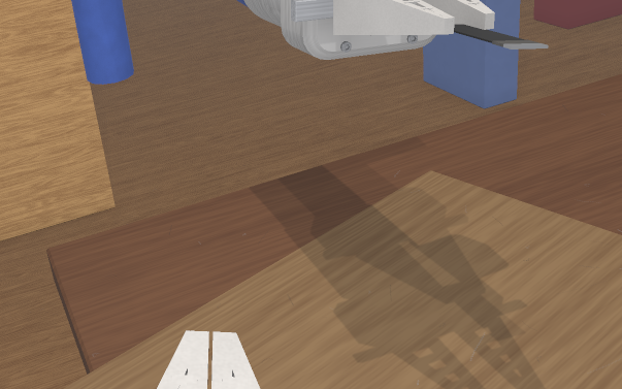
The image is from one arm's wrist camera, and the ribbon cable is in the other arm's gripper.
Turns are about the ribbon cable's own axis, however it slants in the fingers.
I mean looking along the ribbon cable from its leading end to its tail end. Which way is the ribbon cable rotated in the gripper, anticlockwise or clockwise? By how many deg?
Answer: clockwise, 5°
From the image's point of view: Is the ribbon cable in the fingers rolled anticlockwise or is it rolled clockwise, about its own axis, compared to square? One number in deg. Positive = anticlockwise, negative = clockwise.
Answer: -5
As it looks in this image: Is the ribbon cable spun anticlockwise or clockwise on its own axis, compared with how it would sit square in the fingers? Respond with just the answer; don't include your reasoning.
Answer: clockwise
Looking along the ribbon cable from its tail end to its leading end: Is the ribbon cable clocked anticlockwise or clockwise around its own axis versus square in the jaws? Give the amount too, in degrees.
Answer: anticlockwise, 5°
